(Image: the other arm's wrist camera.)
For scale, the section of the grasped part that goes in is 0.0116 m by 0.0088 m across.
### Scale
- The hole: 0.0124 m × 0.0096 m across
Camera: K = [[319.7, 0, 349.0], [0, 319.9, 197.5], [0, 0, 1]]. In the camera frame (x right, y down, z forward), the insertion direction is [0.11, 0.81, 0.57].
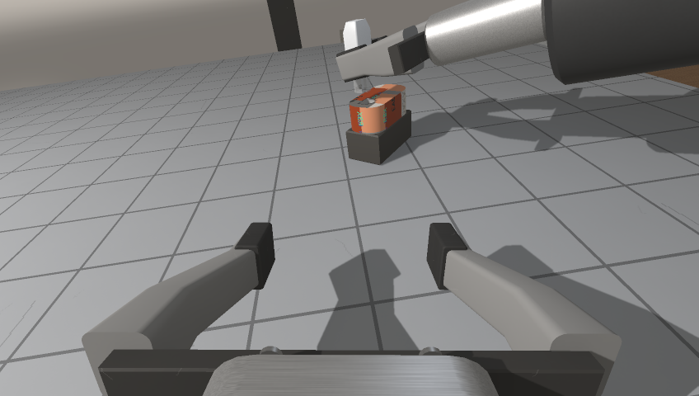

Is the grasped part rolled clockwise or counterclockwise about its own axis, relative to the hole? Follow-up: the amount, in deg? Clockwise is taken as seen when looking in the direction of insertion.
Can't tell exactly from this view: probably between 18 deg clockwise and 12 deg counterclockwise. I'd look again from closer, or from another side.
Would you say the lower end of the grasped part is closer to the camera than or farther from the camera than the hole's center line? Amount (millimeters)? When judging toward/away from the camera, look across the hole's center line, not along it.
Hard to tell from this view: probably between 0.0 mm and 10.0 mm farther. I'd look again from closer, or from another side.
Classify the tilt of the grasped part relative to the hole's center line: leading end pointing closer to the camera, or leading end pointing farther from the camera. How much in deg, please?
Closer, 2 deg
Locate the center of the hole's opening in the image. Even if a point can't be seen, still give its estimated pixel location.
(367, 101)
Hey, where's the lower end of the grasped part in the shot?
(362, 91)
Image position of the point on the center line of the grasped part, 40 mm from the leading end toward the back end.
(356, 29)
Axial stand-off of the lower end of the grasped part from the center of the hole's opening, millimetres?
6.9 mm
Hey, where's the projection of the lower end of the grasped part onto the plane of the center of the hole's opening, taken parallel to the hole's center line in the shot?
(363, 100)
